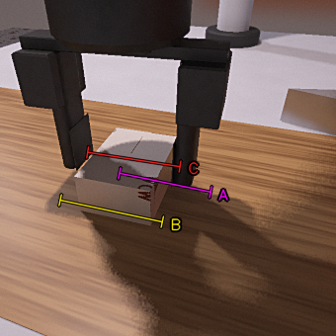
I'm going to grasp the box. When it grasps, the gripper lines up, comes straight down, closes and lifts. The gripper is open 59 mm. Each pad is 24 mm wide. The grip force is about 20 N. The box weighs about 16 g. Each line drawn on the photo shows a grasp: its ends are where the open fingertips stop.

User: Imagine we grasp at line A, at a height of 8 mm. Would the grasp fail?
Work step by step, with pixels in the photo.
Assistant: Open fingertips: [119, 173] and [210, 192]
Way in: a finger hits the box at [108, 161].
Answer: Yes
